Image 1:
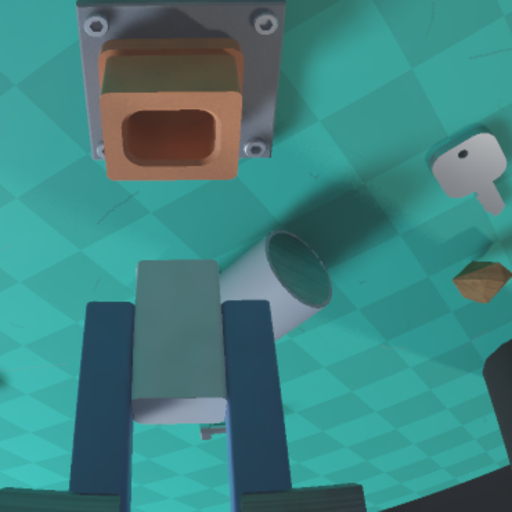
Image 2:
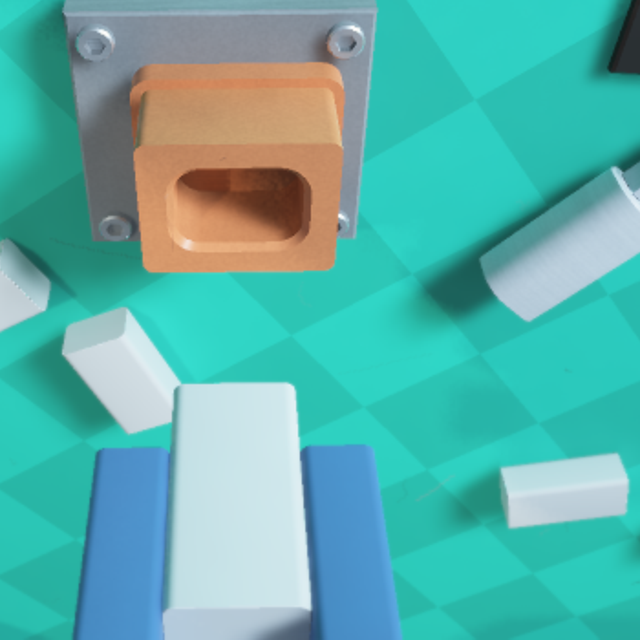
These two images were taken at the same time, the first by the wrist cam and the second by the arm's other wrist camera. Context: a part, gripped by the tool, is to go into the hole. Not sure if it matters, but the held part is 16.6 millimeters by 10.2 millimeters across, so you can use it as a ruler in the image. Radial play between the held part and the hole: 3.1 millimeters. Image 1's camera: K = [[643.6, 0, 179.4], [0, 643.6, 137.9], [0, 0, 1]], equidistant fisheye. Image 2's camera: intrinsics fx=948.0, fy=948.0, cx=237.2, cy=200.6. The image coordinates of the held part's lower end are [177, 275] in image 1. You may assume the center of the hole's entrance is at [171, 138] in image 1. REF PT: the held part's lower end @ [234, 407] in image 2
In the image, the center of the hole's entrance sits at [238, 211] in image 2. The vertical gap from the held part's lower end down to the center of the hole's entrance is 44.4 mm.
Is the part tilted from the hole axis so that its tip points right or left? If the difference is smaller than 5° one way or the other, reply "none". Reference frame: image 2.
none
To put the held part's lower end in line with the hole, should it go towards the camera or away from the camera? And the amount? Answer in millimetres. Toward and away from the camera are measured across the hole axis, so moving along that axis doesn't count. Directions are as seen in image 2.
away, 1 mm
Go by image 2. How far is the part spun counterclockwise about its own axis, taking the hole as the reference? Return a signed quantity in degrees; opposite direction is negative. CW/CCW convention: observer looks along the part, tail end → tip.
0.0
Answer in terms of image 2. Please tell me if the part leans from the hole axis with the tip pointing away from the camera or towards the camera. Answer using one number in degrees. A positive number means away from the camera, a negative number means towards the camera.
0.0
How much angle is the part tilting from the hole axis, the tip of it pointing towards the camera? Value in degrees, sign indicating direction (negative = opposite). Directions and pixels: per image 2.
0.0
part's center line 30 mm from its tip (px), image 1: [179, 402]
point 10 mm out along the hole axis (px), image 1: [171, 163]
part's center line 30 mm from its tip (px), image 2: [236, 615]
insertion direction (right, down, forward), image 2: [-0.01, -0.62, 0.78]
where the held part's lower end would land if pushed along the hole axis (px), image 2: [232, 207]
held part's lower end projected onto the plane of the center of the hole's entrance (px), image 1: [176, 141]
